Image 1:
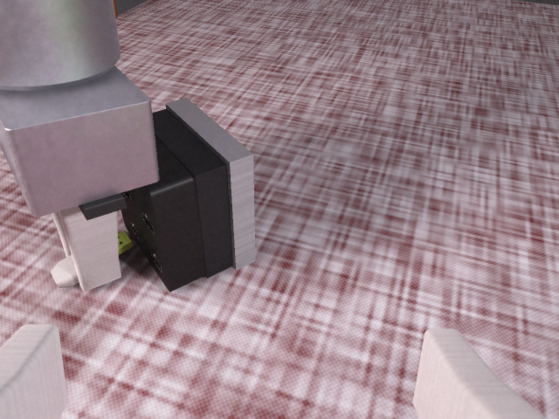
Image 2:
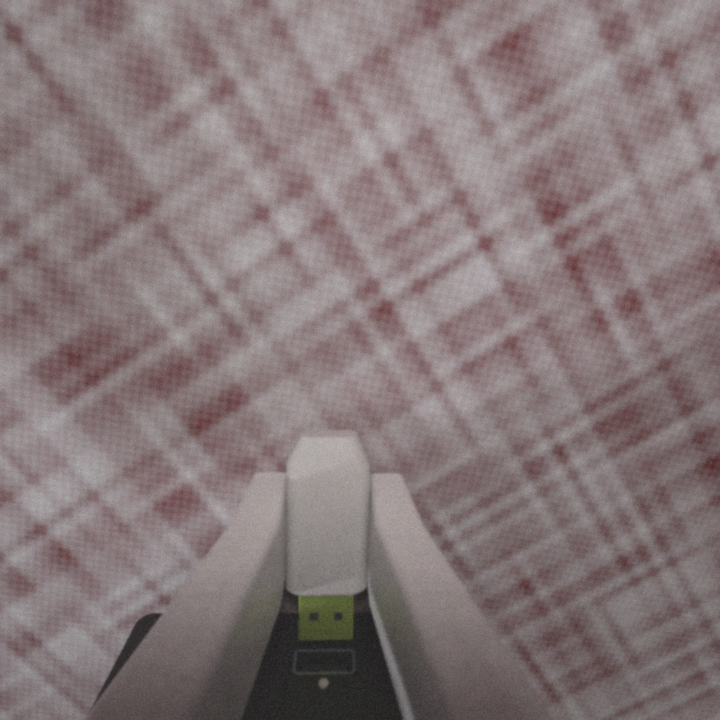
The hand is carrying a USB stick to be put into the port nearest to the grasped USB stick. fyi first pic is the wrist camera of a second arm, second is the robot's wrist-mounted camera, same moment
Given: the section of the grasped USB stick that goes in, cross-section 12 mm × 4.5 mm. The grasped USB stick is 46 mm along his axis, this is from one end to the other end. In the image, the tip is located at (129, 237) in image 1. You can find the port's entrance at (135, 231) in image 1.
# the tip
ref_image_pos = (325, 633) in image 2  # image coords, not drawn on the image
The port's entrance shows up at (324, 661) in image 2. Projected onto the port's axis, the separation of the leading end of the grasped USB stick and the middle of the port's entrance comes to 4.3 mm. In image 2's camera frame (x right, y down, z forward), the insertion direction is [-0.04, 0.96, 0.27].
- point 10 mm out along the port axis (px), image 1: (119, 237)
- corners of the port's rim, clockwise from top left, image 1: (130, 222), (138, 234), (140, 240), (132, 228)
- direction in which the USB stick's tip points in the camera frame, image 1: [0.80, -0.49, 0.34]
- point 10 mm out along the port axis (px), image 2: (325, 625)
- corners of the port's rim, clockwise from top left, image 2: (297, 651), (352, 651), (352, 671), (295, 672)
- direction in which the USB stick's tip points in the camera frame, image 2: [-0.02, 0.99, 0.10]
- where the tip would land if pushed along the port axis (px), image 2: (325, 648)
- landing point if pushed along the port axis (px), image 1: (136, 235)

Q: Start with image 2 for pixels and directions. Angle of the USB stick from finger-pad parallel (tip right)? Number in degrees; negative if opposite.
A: 1

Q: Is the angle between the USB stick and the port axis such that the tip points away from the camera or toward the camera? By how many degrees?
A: toward, 10 degrees

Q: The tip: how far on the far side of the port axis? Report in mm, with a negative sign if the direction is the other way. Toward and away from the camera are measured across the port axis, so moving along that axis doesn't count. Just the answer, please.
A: 3.2

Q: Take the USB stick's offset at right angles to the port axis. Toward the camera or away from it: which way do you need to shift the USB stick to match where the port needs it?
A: Toward

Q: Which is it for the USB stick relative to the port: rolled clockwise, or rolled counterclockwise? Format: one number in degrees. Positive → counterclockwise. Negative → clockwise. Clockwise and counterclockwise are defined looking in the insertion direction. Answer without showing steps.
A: 1

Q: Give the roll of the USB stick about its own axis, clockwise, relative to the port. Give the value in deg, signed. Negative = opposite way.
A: -1

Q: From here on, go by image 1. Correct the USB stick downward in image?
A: No

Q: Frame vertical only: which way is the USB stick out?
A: Toward the bottom
